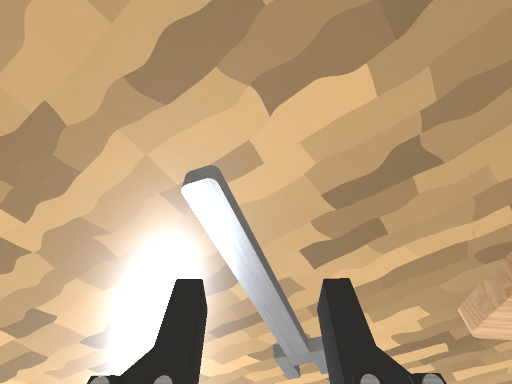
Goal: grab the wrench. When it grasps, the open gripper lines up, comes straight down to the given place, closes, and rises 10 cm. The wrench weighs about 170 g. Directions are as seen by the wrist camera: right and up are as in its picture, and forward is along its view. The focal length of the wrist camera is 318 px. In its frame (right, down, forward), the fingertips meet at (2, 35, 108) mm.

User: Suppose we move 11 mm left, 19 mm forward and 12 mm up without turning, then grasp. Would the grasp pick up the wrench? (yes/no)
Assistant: no
